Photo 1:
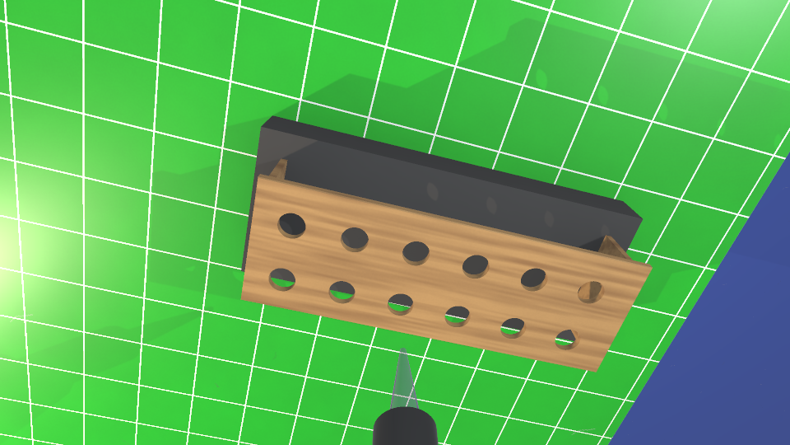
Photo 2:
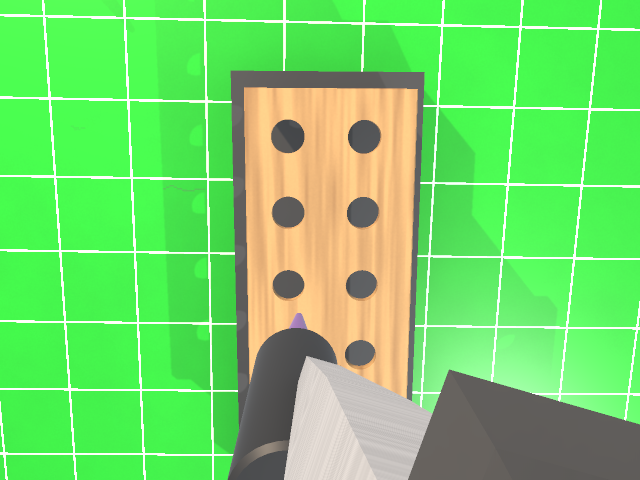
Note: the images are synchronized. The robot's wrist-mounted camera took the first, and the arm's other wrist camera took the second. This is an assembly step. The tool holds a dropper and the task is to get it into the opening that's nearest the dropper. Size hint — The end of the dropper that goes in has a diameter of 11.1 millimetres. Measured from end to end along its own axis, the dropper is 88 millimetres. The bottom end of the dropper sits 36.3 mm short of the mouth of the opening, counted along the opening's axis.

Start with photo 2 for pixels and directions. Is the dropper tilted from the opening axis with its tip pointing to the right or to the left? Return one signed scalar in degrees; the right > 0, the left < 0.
0

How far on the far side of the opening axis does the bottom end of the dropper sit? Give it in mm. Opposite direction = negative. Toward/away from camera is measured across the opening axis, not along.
-1

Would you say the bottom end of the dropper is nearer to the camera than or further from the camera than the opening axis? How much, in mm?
1 mm nearer
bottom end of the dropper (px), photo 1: (403, 349)
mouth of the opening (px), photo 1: (400, 304)
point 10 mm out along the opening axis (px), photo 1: (400, 318)
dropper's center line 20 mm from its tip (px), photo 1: (403, 388)
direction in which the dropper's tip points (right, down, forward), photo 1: [0.00, -0.42, 0.91]
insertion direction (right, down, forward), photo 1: [0.00, -0.42, 0.91]
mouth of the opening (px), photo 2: (288, 285)
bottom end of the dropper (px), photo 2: (298, 316)
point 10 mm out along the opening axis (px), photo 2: (287, 293)
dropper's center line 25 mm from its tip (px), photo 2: (297, 347)
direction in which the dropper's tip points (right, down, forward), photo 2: [-0.02, -0.19, 0.98]
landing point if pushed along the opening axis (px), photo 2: (300, 284)
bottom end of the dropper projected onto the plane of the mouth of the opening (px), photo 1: (401, 296)
